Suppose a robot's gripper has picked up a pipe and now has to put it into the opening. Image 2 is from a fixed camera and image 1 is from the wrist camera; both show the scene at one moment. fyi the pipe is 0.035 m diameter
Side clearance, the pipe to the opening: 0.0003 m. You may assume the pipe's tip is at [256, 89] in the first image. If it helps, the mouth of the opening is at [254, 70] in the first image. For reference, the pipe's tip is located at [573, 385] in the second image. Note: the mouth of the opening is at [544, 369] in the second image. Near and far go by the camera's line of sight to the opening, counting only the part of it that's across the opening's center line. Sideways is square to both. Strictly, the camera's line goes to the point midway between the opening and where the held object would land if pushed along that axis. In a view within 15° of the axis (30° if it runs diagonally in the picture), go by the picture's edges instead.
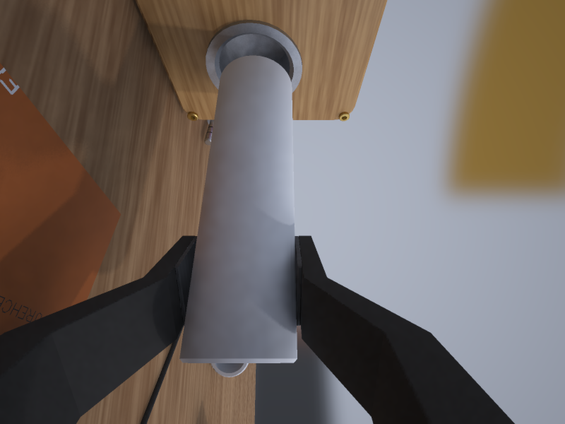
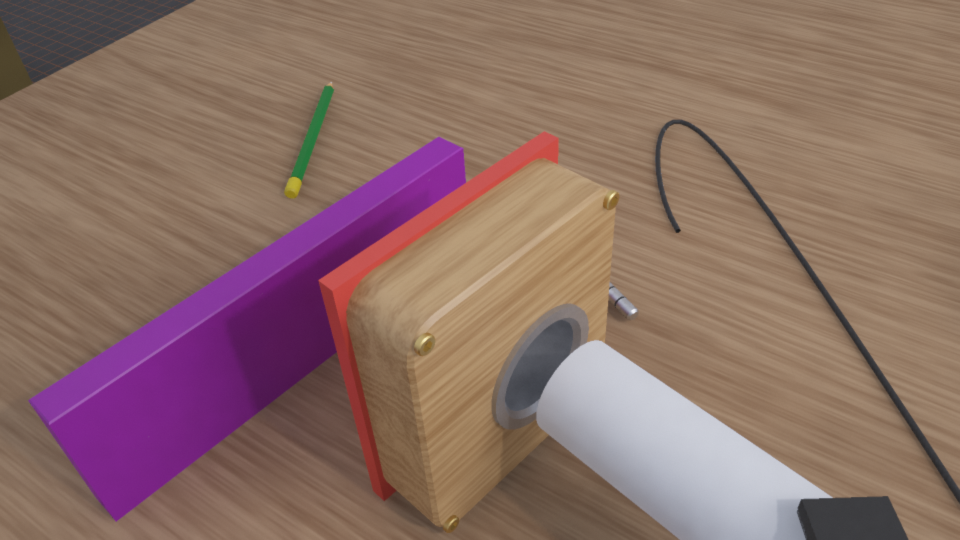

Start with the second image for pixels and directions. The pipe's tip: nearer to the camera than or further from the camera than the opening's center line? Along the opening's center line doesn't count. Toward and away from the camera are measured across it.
Nearer
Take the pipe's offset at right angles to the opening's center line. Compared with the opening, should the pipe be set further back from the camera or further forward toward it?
Further back
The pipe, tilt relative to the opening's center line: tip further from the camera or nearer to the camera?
Further
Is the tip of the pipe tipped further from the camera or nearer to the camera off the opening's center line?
Further
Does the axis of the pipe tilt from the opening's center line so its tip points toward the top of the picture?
Yes
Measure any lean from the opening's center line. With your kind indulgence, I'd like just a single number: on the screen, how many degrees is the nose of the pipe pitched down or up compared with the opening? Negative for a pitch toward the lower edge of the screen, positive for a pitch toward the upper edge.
+2°
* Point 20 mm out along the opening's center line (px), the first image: [252, 100]
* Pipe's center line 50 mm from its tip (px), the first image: [251, 173]
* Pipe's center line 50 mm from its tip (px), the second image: [700, 479]
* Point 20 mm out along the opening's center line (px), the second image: [591, 400]
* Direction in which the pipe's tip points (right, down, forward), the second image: [-0.68, -0.47, 0.57]
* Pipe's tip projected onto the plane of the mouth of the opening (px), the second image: [544, 366]
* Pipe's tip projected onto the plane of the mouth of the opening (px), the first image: [257, 70]
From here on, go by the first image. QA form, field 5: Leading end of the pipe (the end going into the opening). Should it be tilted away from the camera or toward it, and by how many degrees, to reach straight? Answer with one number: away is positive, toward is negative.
-3°
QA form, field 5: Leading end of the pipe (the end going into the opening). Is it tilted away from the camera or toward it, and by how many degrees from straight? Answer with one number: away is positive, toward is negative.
3°
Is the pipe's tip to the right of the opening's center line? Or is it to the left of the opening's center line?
Right
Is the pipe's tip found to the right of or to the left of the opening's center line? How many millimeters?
Right, 1.3 mm
